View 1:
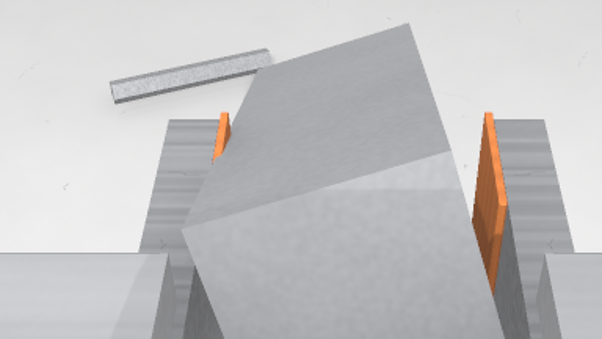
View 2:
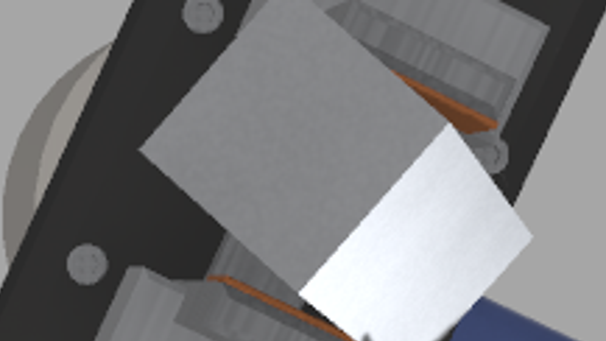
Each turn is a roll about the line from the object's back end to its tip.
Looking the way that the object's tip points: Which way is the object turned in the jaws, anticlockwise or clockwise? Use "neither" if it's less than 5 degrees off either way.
Anticlockwise
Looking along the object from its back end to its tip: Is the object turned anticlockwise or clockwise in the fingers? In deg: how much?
Anticlockwise, 17.1 degrees
